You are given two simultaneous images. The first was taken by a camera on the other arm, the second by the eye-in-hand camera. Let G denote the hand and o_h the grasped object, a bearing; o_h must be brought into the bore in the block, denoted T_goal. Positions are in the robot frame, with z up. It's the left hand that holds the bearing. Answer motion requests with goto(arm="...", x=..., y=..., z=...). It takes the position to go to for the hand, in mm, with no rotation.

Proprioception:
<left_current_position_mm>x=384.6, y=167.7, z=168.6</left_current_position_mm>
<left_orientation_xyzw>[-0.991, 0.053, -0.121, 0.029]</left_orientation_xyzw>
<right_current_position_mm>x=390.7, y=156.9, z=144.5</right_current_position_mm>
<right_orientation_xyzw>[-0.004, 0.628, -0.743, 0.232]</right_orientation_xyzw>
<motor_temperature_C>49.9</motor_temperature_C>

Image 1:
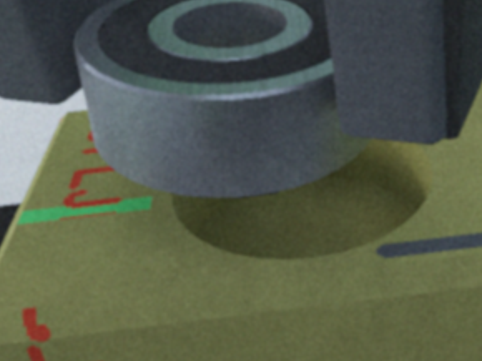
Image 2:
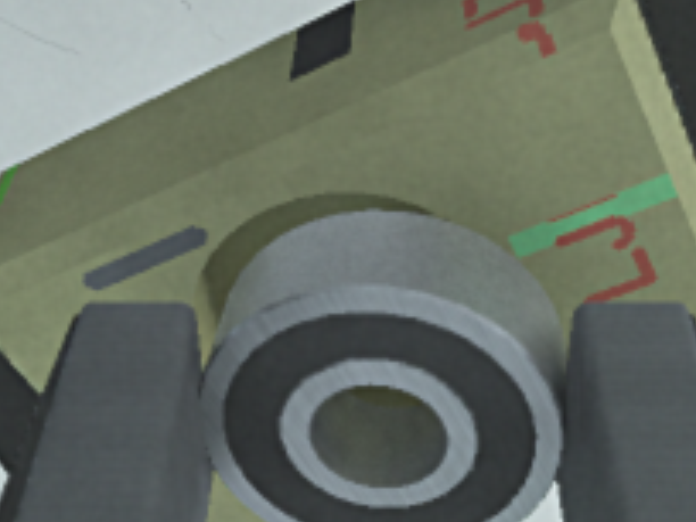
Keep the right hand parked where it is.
goto(arm="right", x=390.7, y=156.9, z=144.5)
